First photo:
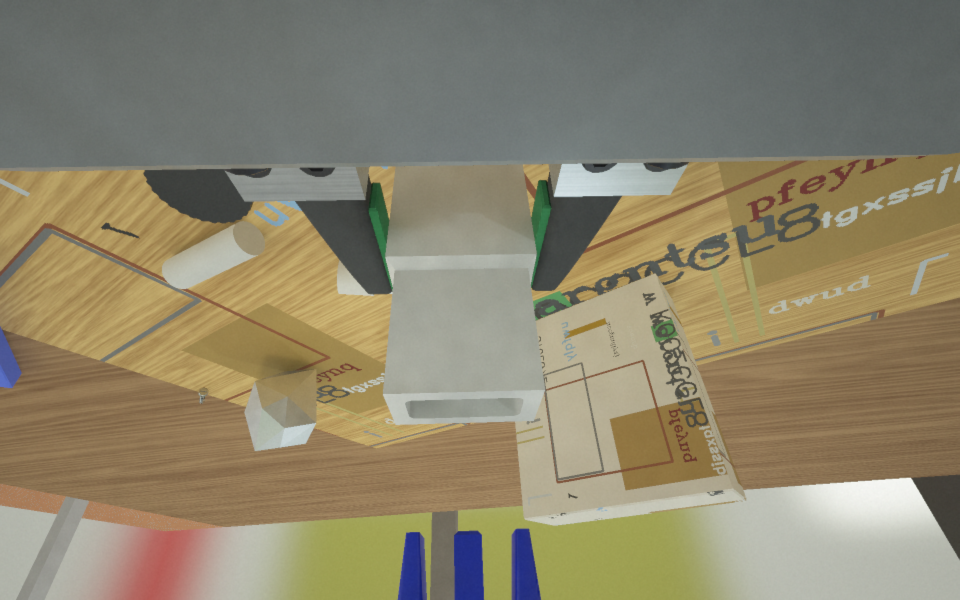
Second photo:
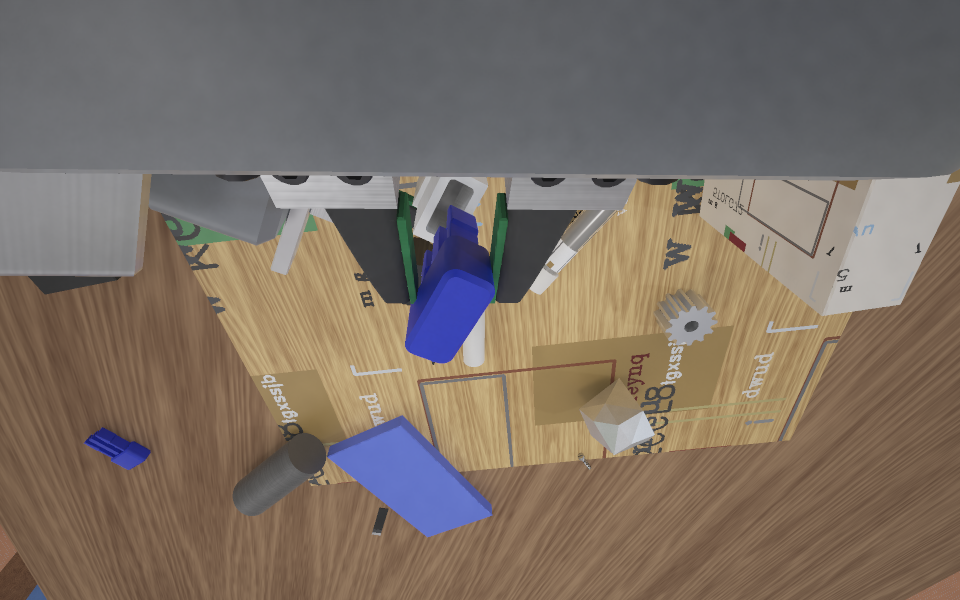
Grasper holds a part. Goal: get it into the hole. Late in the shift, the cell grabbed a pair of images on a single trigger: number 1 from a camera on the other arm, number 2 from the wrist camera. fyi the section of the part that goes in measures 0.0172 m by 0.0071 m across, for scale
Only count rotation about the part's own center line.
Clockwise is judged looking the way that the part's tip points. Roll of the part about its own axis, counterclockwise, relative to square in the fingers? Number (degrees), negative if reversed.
-27
